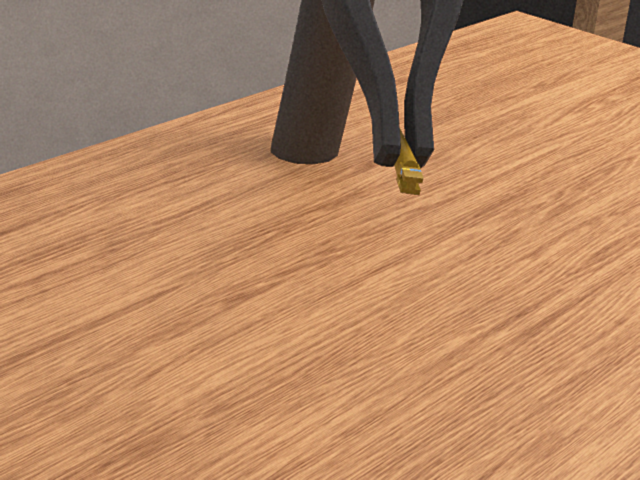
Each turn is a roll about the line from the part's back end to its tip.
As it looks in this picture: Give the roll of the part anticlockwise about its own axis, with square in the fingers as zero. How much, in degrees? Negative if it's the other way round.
-2

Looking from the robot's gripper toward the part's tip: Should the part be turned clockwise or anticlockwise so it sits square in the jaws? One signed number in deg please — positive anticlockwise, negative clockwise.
-2
